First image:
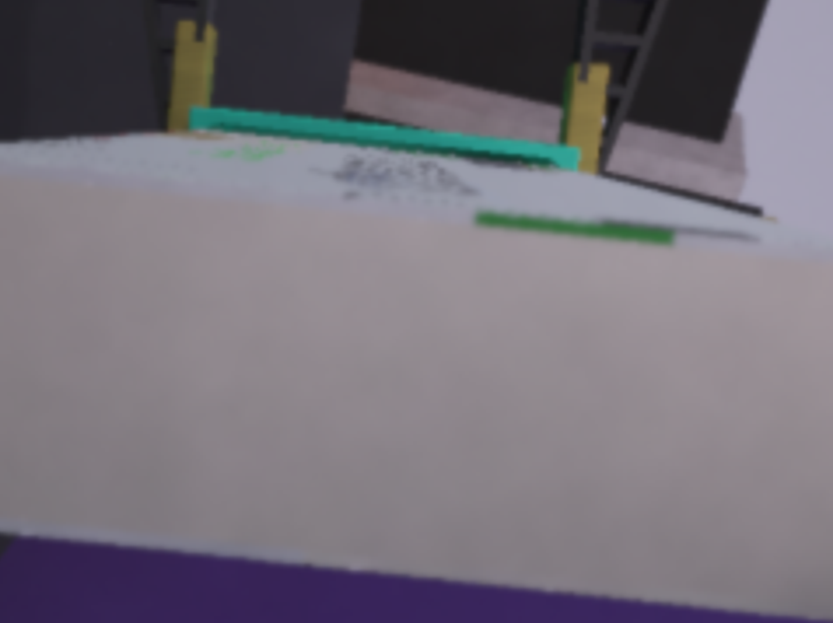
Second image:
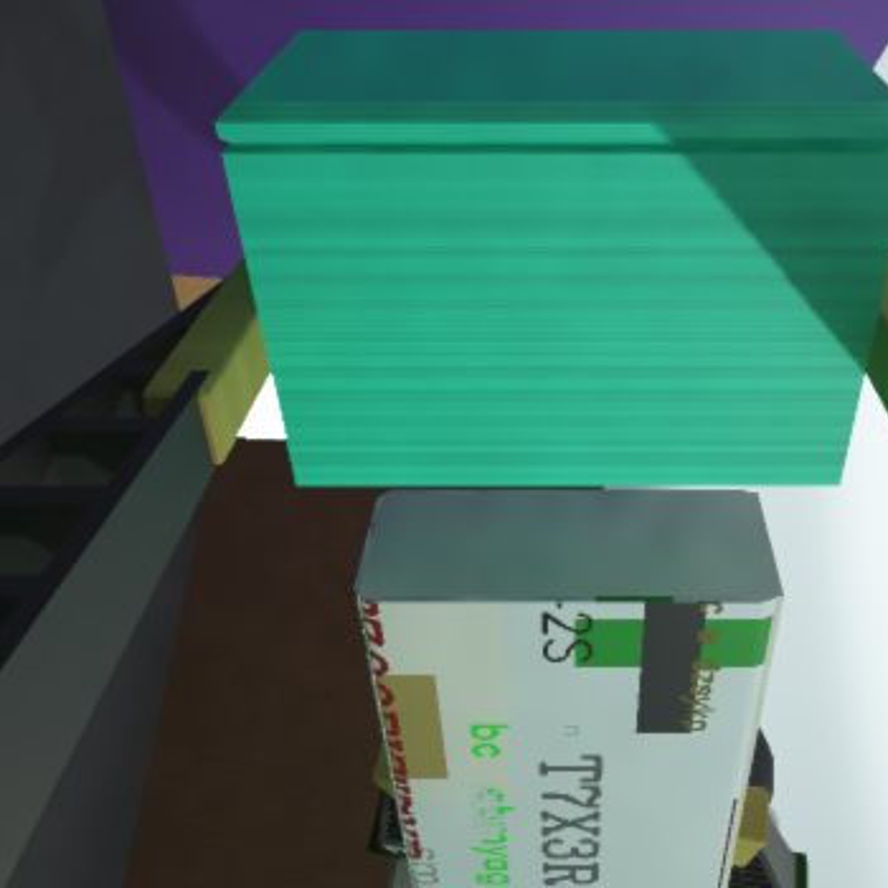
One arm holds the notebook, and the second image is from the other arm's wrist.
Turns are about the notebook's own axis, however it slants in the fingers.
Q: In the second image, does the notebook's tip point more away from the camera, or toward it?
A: toward

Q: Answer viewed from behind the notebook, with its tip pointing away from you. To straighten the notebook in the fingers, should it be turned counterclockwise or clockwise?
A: counterclockwise

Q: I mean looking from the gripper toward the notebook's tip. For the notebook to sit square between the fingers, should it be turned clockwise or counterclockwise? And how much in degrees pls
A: counterclockwise, 9 degrees
